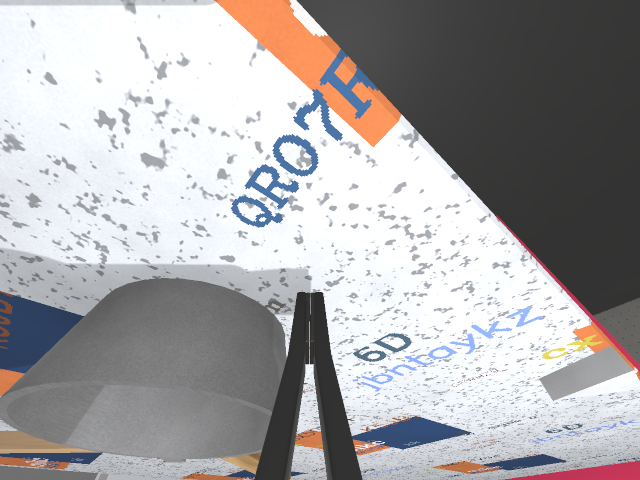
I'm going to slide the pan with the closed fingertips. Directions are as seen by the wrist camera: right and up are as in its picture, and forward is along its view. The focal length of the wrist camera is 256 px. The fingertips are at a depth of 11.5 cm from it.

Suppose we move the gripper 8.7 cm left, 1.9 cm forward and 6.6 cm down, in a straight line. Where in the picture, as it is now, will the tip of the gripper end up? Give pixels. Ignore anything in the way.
(145, 421)

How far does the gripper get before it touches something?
About 1.5 cm

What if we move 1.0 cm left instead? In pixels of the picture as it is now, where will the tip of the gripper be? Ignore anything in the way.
(288, 305)

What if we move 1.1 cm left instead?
(286, 305)
